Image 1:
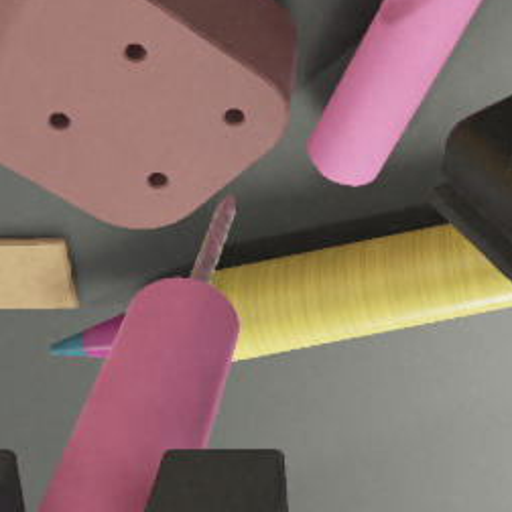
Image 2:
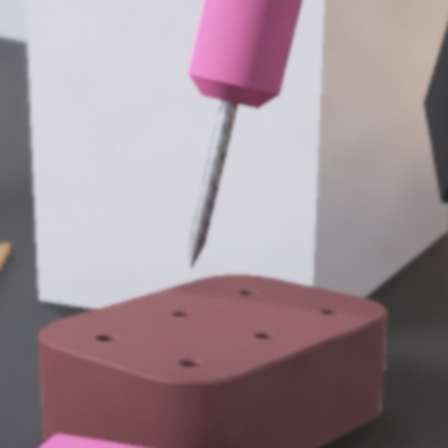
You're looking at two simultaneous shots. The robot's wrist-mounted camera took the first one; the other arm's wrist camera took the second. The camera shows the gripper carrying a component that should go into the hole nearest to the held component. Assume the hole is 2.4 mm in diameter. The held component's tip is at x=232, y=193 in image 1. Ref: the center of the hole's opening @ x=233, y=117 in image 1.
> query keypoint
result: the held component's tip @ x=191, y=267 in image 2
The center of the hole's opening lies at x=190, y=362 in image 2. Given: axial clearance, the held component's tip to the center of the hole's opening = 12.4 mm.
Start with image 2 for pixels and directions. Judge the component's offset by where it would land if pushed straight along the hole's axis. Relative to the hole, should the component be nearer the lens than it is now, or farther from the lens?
Farther
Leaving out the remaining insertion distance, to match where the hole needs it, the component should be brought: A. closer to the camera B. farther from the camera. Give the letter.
B
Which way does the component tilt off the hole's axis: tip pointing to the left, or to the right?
Left
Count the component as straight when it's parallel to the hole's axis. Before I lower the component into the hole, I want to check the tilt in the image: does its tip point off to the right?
No
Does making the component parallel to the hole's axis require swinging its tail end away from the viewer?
No
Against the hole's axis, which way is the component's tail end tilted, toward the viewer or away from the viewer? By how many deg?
Away, 4.7°
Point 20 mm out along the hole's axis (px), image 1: x=210, y=247
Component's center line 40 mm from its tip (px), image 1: x=123, y=484
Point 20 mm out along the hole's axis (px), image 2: x=190, y=201
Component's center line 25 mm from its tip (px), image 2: x=241, y=53
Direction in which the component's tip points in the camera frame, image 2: [-0.22, 0.95, 0.24]
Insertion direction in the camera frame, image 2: [0.00, 0.95, 0.32]
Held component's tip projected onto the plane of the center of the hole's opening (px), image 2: x=190, y=366
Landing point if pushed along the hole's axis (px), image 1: x=245, y=117
